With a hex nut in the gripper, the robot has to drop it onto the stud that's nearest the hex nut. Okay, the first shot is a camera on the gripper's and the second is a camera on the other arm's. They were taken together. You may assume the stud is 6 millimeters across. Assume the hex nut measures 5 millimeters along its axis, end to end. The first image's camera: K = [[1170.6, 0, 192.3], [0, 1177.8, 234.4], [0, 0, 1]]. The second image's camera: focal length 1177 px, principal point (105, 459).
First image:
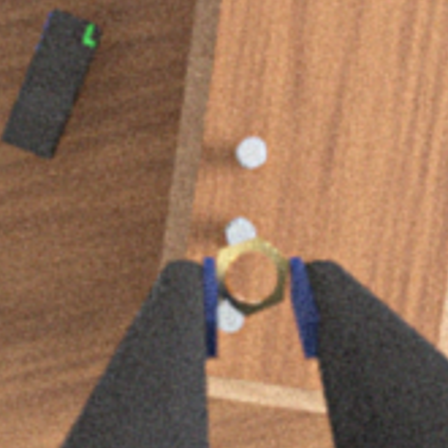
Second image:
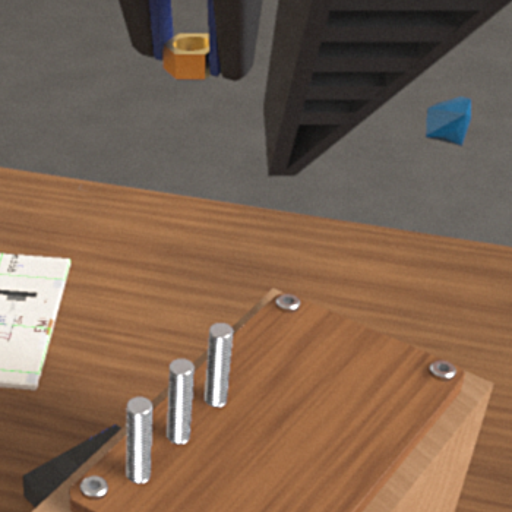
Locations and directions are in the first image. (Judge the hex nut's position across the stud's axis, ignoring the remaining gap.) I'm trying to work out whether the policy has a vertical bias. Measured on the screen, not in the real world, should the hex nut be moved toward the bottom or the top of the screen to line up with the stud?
Top
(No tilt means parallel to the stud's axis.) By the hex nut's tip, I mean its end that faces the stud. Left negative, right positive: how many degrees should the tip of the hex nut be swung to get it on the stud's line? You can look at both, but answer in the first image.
-5°
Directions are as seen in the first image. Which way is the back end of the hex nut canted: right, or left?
It's canted left.
